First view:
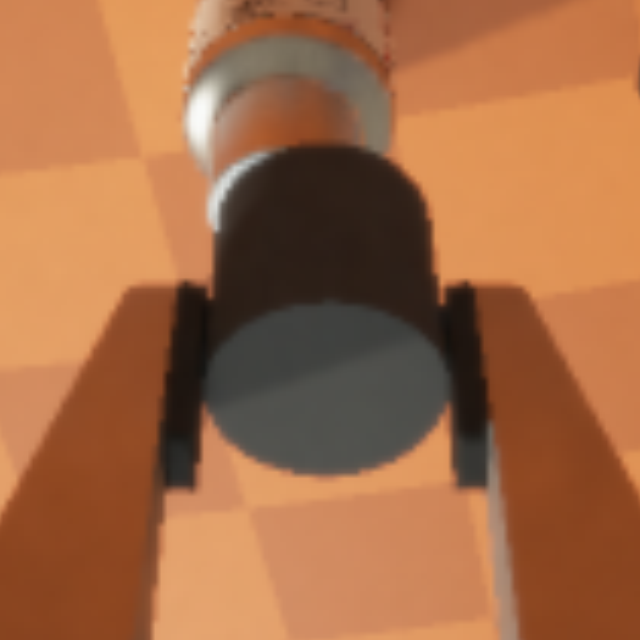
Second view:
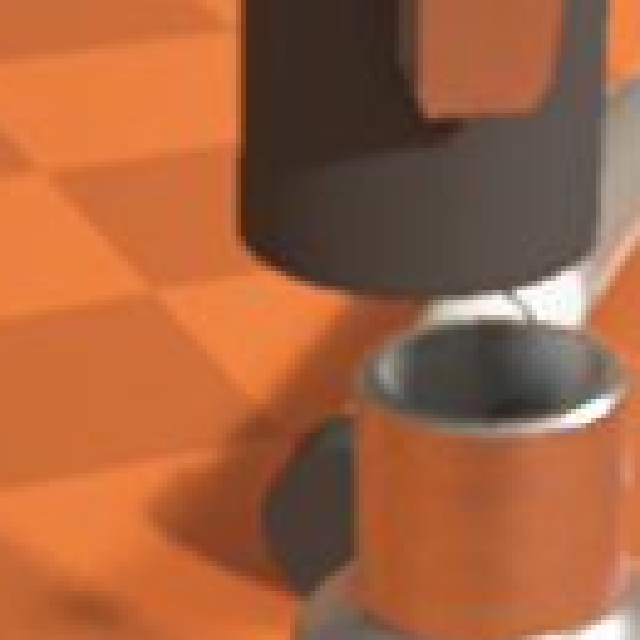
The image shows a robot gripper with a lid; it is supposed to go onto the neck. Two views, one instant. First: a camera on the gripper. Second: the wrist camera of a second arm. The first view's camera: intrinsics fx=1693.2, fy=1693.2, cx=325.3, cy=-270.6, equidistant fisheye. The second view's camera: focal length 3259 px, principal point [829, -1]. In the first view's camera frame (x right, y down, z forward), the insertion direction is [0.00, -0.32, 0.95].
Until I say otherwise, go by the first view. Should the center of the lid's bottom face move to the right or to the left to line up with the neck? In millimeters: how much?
3.5 mm left
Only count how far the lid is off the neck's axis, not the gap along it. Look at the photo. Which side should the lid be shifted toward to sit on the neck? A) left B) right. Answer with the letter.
A
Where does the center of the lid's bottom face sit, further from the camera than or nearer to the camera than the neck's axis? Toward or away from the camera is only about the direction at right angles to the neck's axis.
nearer
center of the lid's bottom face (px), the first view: [323, 227]
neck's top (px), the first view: [285, 213]
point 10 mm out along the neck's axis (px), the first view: [282, 278]
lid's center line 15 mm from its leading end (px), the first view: [325, 338]
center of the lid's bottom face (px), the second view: [418, 233]
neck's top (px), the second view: [492, 369]
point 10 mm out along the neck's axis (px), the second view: [493, 194]
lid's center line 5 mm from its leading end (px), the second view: [421, 145]
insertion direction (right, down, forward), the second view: [-0.04, 0.95, 0.32]
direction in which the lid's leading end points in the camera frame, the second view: [-0.07, 0.95, 0.30]
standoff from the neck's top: 6.6 mm
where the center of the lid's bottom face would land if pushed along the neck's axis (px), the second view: [418, 348]
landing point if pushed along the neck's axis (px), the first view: [323, 186]
